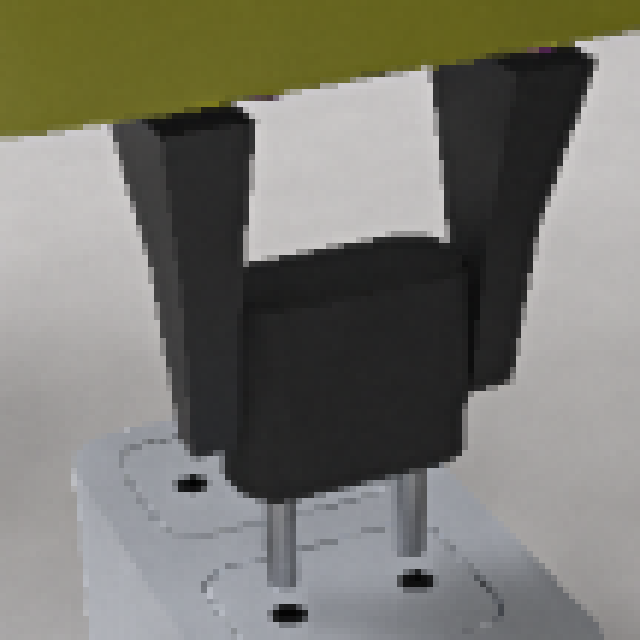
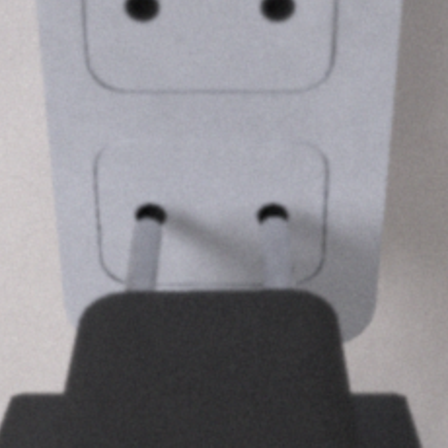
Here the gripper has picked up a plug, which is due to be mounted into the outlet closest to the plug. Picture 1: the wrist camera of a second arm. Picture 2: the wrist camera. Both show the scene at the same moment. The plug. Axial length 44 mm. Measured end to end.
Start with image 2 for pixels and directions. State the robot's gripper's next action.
Tilt the plug's tail end 2 degrees farther from the camera, pivoting on its tip. Move the plug 1.7 mm farther from the camera. Then push it straight in.
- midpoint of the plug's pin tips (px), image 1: (347, 567)
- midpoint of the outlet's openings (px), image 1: (353, 597)
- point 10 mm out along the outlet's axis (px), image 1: (352, 536)
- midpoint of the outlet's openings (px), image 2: (211, 215)
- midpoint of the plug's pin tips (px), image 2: (211, 227)
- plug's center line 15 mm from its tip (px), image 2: (209, 320)
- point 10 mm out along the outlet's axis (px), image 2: (209, 272)
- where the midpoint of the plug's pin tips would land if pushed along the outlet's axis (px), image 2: (211, 207)
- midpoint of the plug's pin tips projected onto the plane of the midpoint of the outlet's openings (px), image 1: (347, 590)

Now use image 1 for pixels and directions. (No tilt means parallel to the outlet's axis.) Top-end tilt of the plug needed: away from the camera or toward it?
The top end needs tilting 2° toward the camera.

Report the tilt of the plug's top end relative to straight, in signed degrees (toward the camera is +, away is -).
-2°
